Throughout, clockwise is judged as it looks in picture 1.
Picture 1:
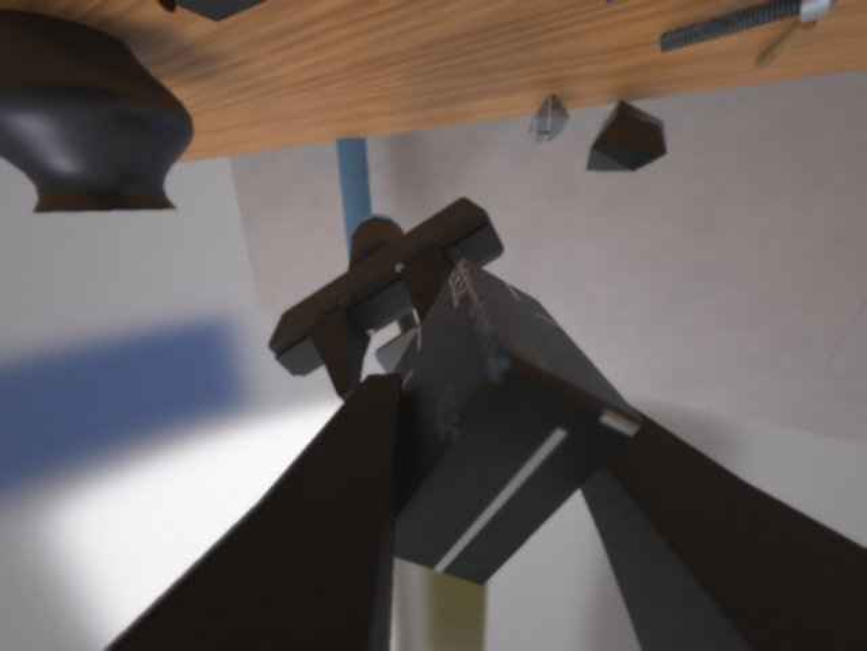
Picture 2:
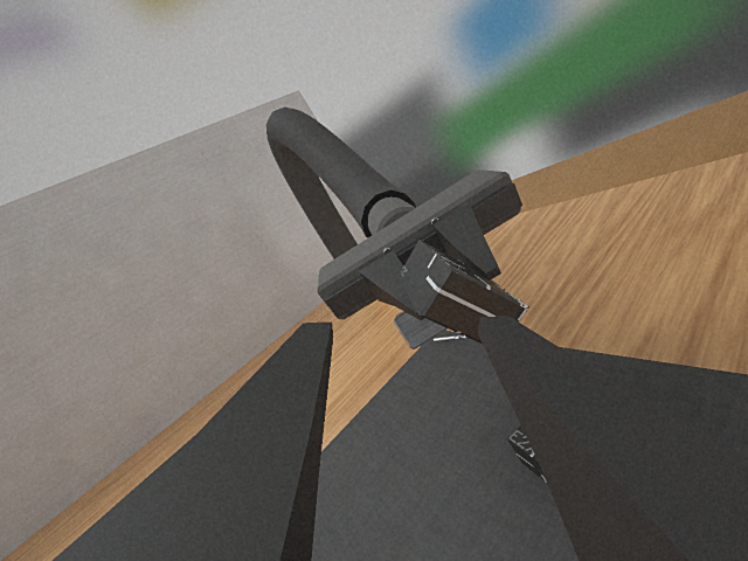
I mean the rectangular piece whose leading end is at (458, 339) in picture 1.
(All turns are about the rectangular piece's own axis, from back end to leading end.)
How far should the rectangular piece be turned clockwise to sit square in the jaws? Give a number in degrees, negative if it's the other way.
-31
